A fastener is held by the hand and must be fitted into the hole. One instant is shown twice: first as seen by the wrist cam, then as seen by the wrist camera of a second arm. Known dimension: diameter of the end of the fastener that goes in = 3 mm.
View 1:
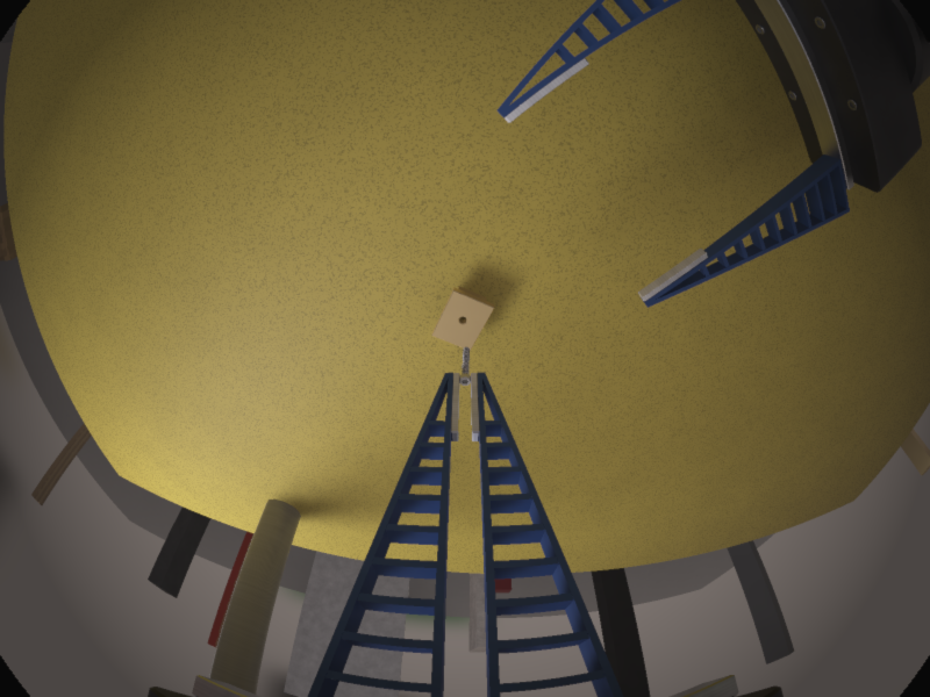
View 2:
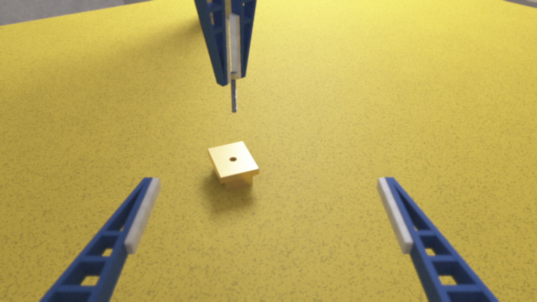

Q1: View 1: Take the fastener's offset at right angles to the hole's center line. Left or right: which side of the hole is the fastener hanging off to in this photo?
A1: right

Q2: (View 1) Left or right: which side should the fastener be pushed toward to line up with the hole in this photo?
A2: left

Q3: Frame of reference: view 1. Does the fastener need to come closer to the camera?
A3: No.

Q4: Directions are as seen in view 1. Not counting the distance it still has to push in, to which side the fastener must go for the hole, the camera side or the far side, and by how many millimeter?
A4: To the far side, 5.5 mm.
